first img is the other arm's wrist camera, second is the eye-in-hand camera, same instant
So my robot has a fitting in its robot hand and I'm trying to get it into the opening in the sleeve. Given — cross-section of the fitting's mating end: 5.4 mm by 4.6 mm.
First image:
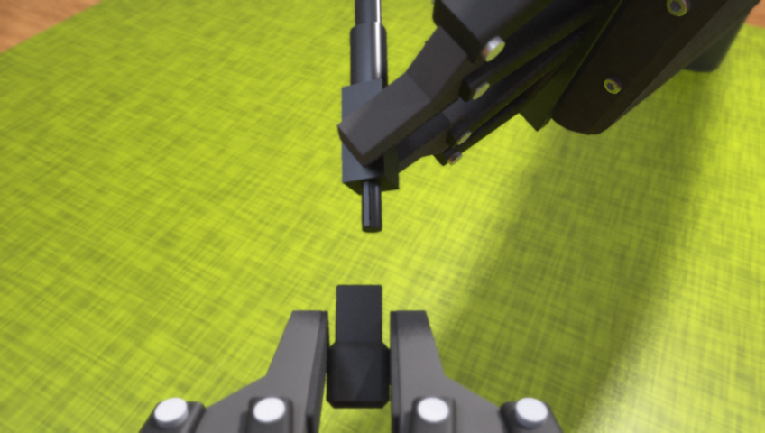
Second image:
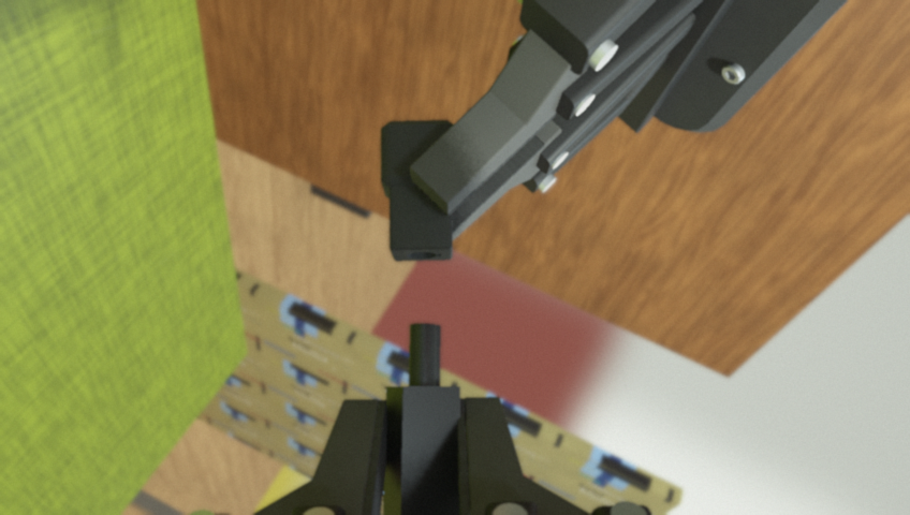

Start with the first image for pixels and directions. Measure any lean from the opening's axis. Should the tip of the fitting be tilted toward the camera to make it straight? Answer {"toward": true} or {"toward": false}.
{"toward": false}
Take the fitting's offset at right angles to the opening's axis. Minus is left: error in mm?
2.5 mm
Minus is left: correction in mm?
-2.5 mm
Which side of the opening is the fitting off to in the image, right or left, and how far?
Right, 2.5 mm
